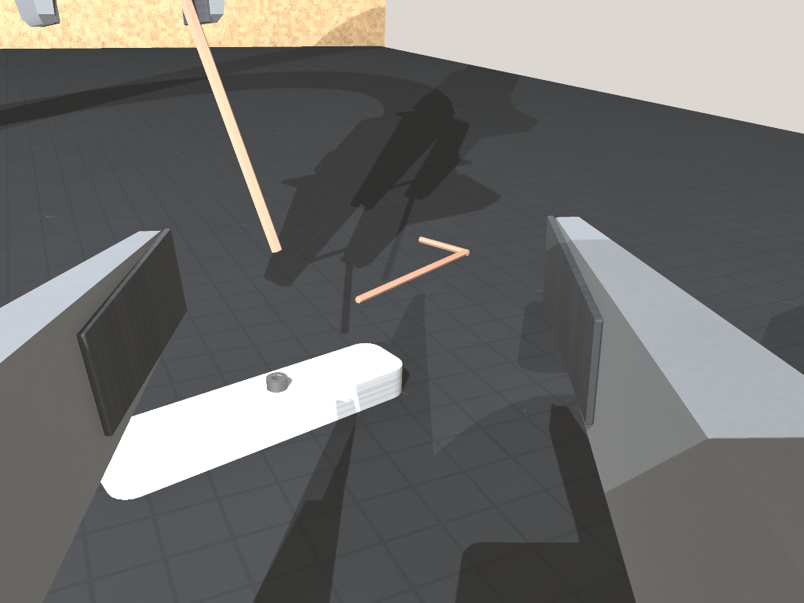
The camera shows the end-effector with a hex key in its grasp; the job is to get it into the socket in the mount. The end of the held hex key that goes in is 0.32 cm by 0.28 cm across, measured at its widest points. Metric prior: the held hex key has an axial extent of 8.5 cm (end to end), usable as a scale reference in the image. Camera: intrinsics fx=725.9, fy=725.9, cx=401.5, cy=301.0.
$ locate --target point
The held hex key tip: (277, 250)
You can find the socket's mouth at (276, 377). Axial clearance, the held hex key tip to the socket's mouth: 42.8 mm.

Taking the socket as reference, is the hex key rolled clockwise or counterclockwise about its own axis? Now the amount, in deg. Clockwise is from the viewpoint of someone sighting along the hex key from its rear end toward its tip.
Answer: Unclear from this view: somewhere between 34° clockwise and 7° counterclockwise. I'd look again from closer, or from another side.

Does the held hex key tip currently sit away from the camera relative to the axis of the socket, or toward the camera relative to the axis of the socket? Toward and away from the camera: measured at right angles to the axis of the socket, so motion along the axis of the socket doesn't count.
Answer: toward

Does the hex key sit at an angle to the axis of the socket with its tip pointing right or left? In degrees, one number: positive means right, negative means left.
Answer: 17

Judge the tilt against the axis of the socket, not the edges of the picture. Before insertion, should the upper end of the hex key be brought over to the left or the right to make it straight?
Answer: right

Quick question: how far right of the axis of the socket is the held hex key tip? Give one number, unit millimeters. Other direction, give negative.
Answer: 1.7

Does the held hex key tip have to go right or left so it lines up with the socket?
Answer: left
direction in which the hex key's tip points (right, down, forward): [0.25, 0.87, 0.42]
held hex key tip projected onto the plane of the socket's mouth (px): (282, 382)
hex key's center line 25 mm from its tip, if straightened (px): (273, 162)
